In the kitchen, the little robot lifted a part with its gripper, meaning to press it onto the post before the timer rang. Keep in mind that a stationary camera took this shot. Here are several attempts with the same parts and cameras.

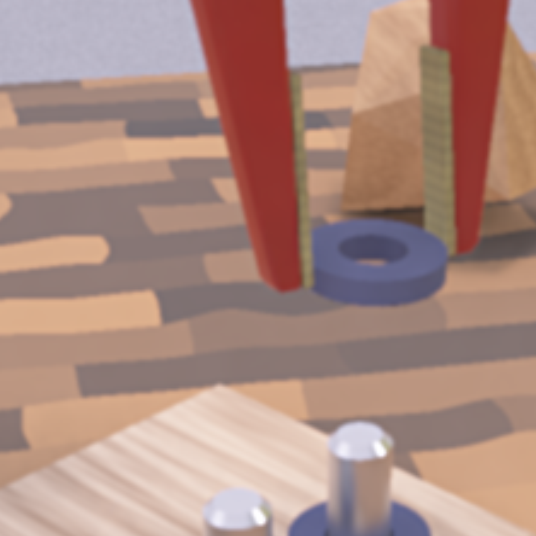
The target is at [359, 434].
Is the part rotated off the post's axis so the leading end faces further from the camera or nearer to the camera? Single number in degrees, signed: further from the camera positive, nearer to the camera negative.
0

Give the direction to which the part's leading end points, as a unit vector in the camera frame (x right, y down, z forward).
[-0.05, 0.91, 0.40]

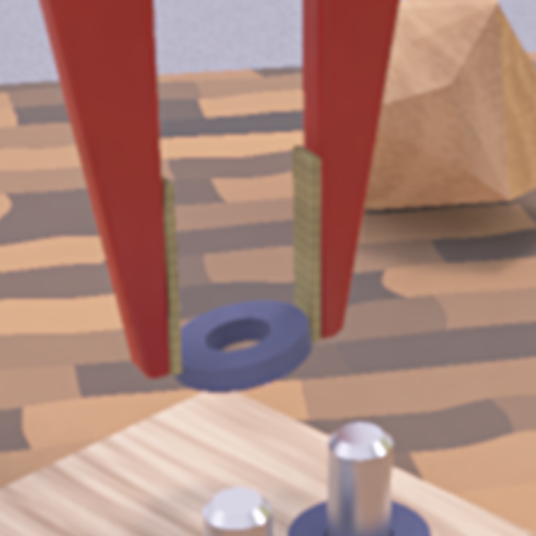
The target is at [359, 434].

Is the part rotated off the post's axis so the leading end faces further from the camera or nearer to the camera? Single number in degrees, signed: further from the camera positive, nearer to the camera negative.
0

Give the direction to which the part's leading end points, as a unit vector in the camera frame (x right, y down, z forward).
[0.16, 0.89, 0.42]

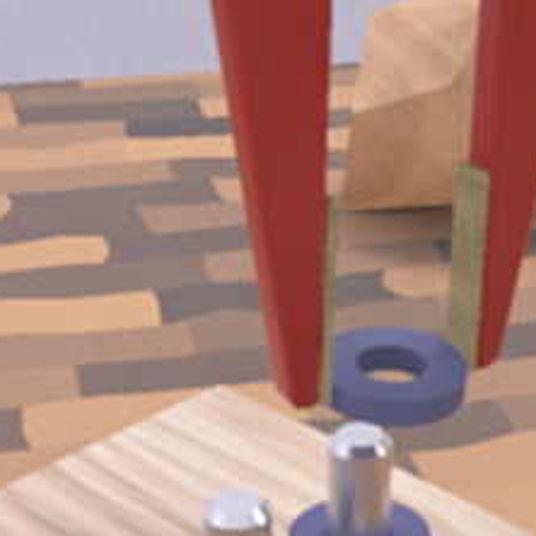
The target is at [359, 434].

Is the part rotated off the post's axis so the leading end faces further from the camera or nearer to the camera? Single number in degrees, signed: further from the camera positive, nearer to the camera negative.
1

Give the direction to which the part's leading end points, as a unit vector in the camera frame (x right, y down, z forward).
[-0.08, 0.90, 0.42]

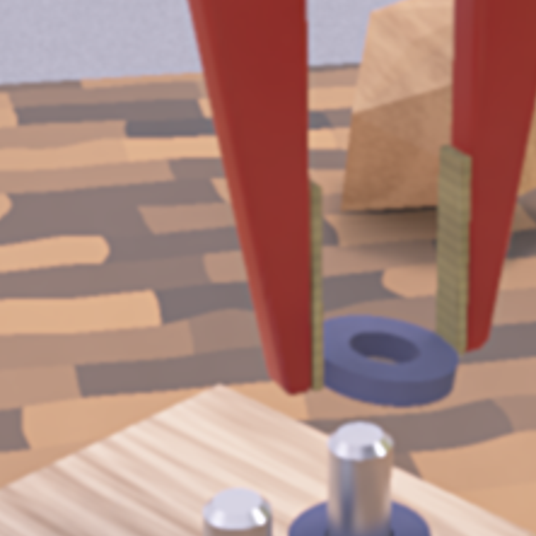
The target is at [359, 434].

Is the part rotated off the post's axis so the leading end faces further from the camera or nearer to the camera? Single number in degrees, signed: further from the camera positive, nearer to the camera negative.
-3

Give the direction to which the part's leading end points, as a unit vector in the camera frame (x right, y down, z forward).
[-0.17, 0.92, 0.35]

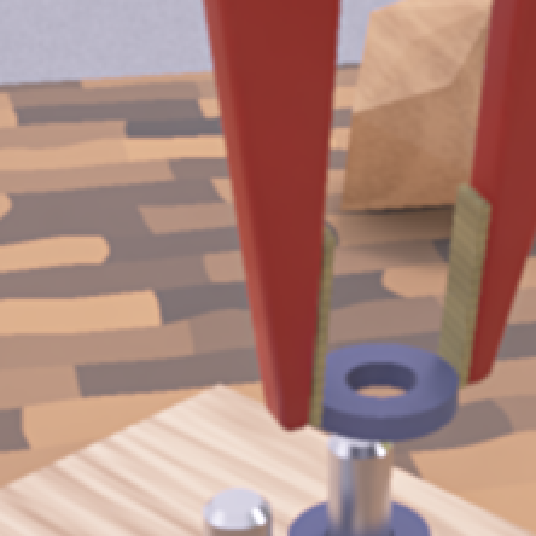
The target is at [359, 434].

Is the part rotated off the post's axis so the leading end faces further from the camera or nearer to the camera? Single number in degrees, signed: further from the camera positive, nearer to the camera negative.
0

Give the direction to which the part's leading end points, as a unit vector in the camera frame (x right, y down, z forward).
[-0.02, 0.91, 0.40]

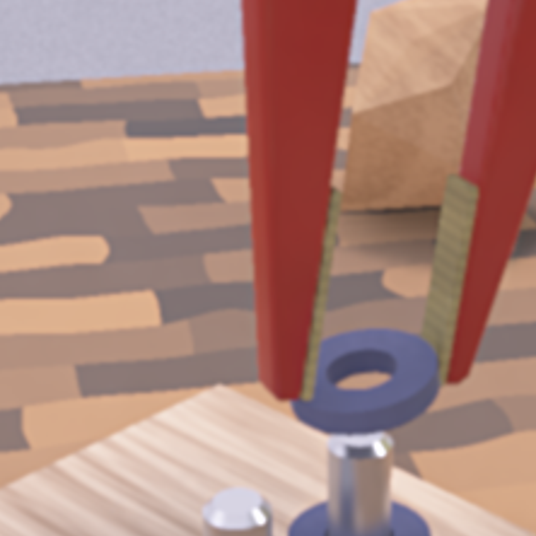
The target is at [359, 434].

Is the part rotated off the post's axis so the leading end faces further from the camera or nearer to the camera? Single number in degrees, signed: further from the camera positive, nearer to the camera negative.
4

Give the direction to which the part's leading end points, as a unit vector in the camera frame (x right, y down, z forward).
[0.12, 0.87, 0.47]

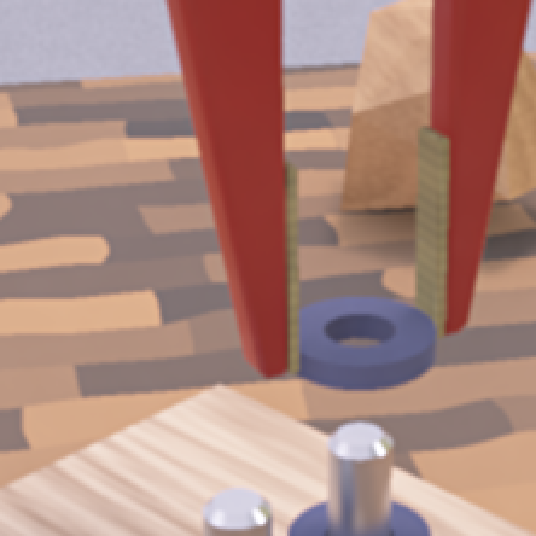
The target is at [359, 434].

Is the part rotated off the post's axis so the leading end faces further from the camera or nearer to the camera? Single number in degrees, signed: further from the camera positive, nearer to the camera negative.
0

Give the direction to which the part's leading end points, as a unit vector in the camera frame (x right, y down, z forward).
[-0.02, 0.91, 0.40]

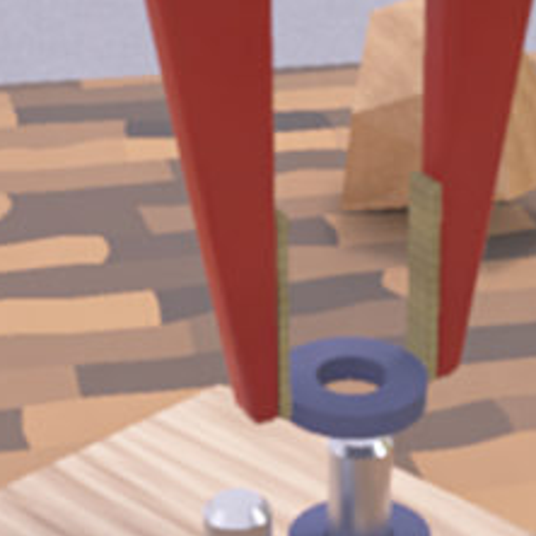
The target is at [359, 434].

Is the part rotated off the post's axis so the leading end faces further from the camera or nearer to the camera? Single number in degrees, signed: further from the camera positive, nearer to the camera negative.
3

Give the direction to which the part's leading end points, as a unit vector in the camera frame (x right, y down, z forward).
[-0.05, 0.89, 0.45]
